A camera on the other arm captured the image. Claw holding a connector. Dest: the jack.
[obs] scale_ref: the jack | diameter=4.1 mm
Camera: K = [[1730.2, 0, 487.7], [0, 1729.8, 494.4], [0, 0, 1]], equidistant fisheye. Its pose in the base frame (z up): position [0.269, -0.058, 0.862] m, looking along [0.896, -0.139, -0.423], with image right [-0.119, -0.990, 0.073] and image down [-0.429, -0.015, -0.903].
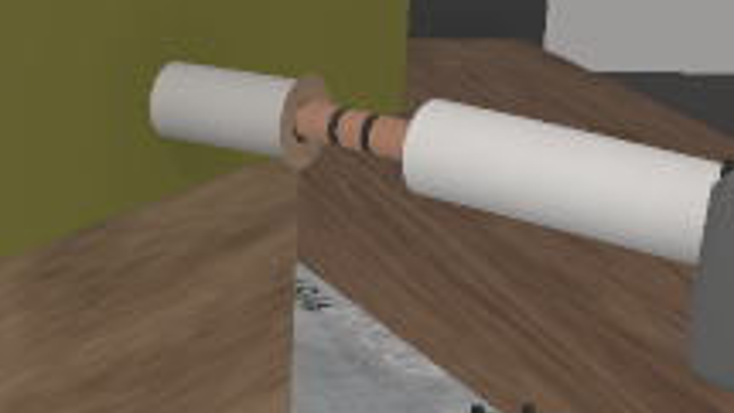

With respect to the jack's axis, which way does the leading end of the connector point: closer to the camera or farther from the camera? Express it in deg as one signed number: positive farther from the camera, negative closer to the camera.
5

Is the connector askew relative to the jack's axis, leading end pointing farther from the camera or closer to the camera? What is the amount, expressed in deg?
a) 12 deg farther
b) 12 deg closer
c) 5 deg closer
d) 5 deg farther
d

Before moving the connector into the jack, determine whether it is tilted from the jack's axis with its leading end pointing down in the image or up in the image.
Up

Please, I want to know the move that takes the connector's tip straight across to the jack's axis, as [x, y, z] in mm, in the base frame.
[0.7, -0.5, -0.5]

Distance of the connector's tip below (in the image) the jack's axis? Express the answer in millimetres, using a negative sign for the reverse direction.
0

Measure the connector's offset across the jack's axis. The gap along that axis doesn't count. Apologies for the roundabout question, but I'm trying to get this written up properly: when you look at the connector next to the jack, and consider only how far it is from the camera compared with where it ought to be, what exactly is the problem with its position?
It's too close to the camera

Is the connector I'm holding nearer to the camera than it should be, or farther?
It's nearer than it should be.

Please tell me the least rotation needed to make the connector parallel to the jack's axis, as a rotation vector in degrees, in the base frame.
[-1, 1, 6]
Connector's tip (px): (302, 117)
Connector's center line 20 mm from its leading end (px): (488, 160)
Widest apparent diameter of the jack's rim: 44 px
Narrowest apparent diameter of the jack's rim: 22 px
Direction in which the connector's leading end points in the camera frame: [-0.85, -0.29, 0.44]

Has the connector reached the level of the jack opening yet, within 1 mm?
Yes
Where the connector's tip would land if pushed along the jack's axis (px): (300, 117)
